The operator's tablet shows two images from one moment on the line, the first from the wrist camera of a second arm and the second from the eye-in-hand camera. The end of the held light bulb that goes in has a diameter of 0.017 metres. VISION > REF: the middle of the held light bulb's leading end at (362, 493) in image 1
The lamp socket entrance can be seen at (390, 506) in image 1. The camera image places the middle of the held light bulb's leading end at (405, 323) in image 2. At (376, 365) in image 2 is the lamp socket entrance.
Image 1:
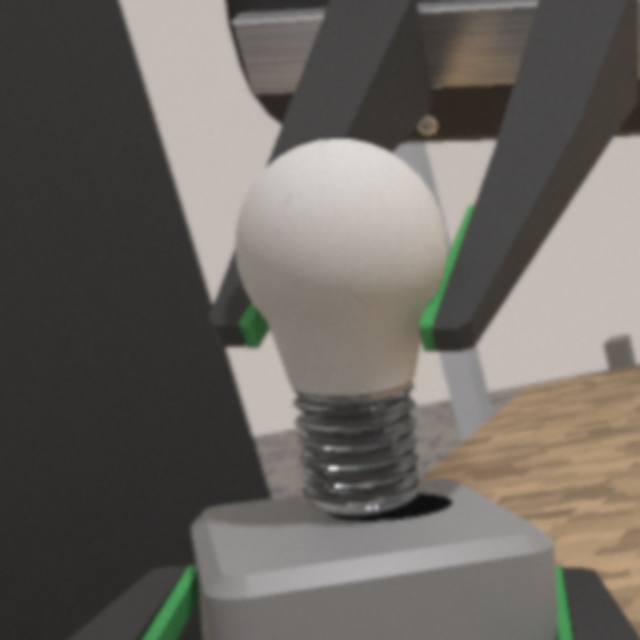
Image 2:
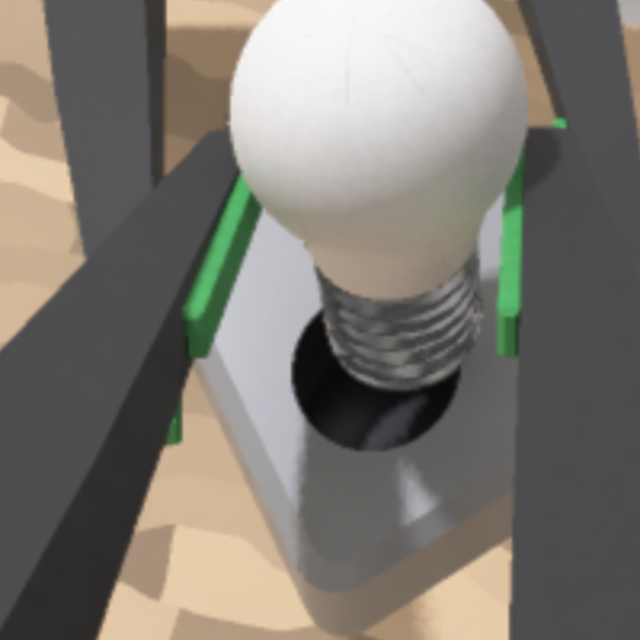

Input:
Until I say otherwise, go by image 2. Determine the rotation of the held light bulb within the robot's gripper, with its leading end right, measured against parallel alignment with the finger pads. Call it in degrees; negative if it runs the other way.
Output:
0
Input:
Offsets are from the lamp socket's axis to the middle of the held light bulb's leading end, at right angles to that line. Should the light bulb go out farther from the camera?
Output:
No
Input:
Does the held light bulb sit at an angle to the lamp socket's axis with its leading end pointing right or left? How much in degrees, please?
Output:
3 degrees right
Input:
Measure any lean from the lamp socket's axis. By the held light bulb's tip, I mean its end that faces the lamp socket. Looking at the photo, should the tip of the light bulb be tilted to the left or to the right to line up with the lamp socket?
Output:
To the left.
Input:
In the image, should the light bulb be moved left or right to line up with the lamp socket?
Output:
Left
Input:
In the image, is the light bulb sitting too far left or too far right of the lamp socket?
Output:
Right
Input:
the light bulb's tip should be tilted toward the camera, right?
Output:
no
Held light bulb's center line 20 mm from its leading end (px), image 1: (351, 356)
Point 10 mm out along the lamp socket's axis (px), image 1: (385, 438)
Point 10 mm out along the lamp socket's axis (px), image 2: (373, 326)
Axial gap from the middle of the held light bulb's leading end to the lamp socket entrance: 3 mm
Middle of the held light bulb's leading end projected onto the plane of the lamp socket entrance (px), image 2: (405, 333)
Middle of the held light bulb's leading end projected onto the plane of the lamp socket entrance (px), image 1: (363, 512)
